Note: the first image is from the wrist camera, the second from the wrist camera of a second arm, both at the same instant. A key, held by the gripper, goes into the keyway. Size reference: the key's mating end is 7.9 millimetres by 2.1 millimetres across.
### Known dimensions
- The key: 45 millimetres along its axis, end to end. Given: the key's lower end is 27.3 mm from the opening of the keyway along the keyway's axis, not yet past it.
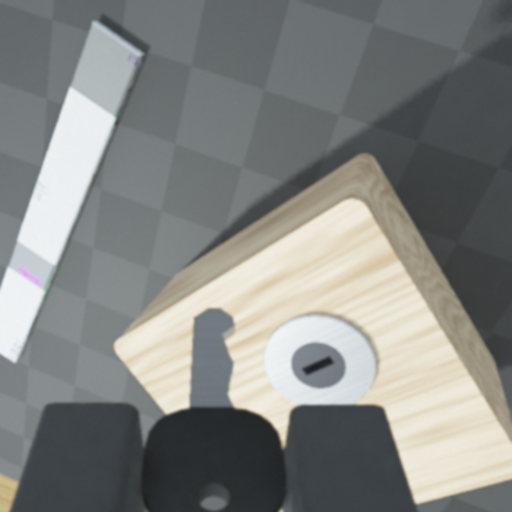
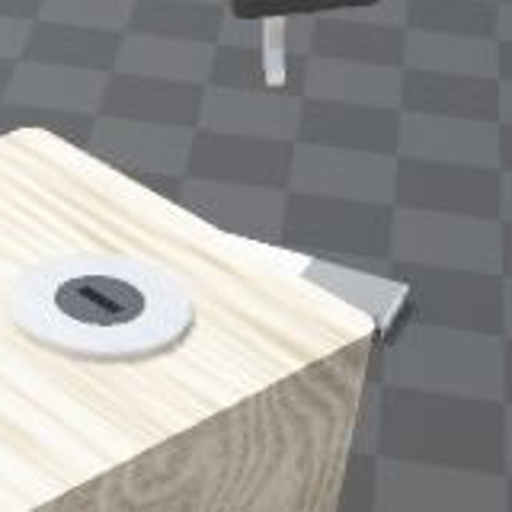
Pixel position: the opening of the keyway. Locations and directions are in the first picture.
(317, 365)
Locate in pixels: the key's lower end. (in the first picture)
(214, 311)
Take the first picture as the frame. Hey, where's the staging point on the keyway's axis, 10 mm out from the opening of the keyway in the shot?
(312, 388)
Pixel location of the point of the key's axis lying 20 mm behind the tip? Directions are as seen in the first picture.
(214, 387)
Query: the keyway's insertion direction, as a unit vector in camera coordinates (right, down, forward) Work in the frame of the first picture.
[0.29, -0.49, 0.82]
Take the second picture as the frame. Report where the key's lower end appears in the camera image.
(273, 80)
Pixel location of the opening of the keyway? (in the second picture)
(99, 300)
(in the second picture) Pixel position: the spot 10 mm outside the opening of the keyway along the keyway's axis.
(105, 243)
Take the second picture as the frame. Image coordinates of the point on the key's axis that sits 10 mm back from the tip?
(274, 31)
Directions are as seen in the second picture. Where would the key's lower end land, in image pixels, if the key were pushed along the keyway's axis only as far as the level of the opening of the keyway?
(249, 236)
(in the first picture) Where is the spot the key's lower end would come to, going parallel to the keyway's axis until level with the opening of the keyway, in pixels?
(247, 259)
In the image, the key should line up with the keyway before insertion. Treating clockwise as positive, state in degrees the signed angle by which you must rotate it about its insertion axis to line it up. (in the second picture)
-39°
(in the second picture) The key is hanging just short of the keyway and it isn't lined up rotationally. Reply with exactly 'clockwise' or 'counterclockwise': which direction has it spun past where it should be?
clockwise
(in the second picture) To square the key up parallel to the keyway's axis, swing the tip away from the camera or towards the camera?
Towards
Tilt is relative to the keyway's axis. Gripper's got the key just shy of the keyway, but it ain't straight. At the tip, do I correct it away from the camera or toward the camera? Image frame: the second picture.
Toward
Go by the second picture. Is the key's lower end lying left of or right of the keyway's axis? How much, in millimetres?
22 mm right
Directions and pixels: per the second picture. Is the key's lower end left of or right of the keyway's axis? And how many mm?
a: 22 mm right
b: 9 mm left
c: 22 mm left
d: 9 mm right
a
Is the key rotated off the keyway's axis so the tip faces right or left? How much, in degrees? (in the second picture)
6 degrees right
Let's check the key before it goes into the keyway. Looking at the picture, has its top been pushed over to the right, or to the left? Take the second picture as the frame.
Left
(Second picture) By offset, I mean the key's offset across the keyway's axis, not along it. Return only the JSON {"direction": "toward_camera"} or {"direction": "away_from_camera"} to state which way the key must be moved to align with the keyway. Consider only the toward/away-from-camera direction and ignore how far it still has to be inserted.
{"direction": "toward_camera"}
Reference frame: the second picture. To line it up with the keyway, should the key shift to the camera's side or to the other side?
the camera's side
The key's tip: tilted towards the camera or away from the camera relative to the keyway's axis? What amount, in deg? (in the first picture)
6 degrees towards
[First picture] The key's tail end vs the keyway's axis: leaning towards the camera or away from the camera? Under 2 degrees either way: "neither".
Away
